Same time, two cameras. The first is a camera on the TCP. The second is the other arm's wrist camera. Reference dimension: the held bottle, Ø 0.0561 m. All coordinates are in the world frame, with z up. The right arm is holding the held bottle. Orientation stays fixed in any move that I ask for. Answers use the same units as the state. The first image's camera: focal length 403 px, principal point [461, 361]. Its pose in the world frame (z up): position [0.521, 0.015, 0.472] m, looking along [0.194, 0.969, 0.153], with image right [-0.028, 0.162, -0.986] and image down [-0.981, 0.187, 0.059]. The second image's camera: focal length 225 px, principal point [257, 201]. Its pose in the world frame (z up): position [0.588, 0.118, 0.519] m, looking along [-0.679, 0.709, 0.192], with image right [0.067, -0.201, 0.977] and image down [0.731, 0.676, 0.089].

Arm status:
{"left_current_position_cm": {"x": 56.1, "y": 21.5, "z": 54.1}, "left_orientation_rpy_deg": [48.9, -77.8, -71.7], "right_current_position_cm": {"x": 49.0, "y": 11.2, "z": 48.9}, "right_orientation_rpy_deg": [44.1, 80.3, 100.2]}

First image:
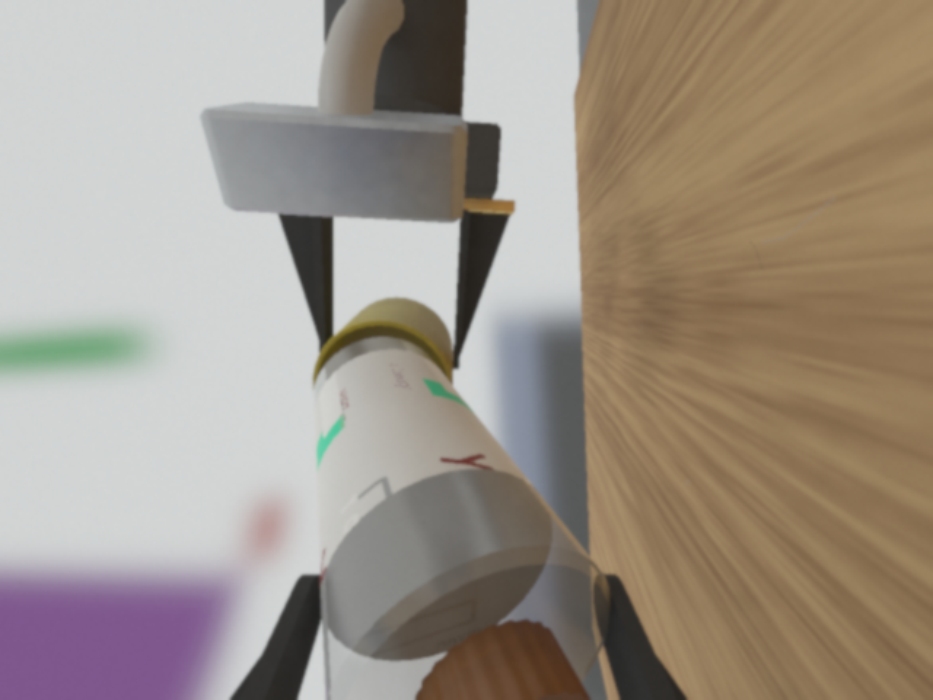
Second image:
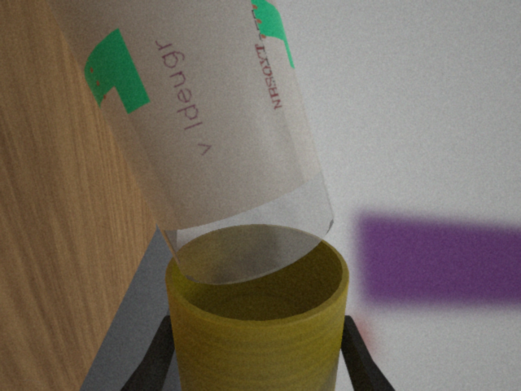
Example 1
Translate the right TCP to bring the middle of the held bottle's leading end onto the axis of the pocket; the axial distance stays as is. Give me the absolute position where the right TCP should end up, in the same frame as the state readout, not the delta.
{"x": 49.0, "y": 11.2, "z": 48.9}
